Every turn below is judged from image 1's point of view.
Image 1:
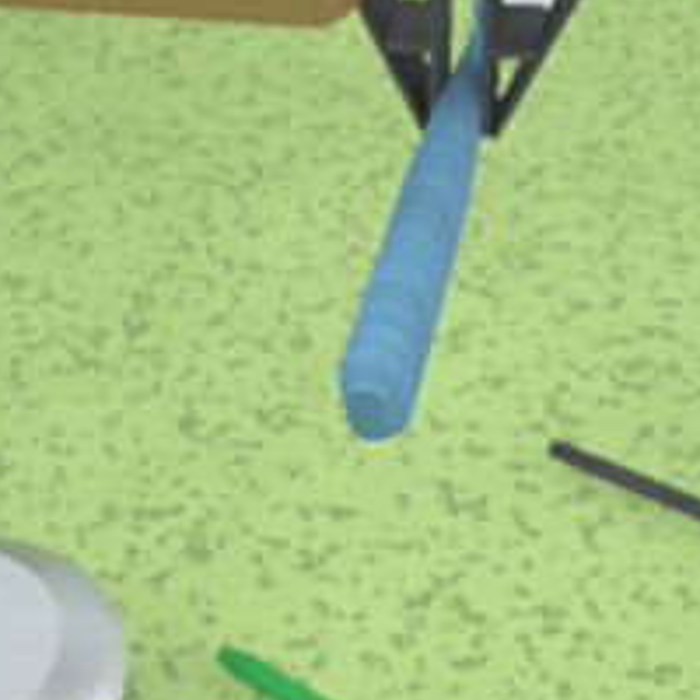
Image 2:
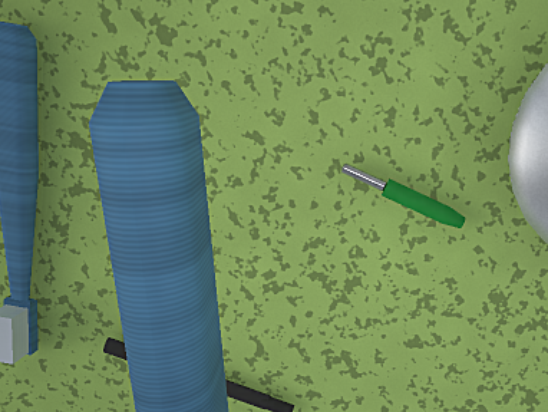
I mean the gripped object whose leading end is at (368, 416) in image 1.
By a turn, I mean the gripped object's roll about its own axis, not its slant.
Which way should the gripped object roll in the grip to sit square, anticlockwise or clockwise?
Clockwise
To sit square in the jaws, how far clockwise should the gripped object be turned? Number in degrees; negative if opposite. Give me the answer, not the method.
7
